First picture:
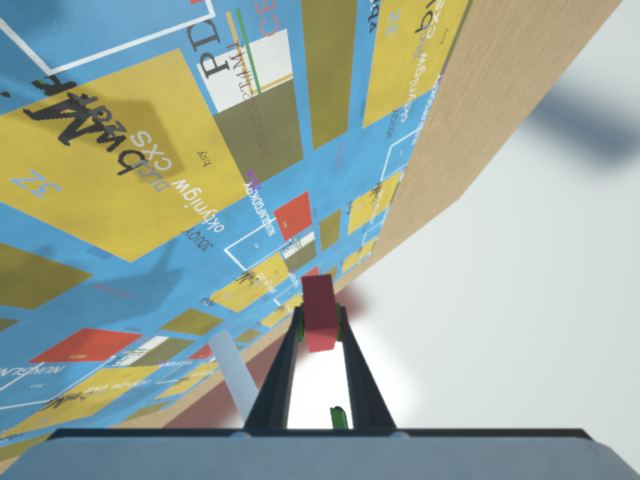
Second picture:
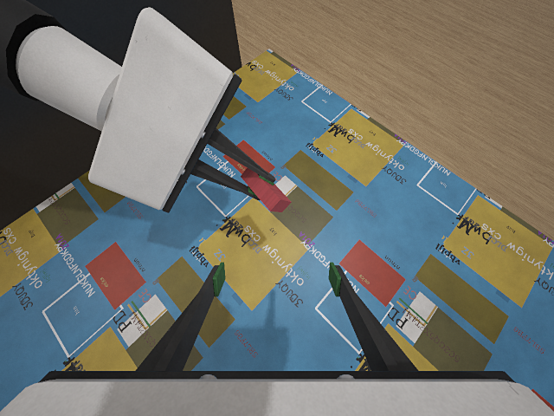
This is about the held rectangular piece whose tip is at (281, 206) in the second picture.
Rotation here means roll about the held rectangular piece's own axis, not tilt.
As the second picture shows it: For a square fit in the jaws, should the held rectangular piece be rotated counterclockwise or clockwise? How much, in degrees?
counterclockwise, 6.4°
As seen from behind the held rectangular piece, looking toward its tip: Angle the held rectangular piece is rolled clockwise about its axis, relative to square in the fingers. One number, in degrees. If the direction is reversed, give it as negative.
-6.4
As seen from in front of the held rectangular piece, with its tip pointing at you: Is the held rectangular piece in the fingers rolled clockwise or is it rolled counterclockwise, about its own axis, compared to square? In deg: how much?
clockwise, 6.4°
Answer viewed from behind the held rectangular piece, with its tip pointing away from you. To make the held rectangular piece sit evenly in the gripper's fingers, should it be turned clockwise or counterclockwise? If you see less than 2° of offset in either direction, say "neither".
clockwise
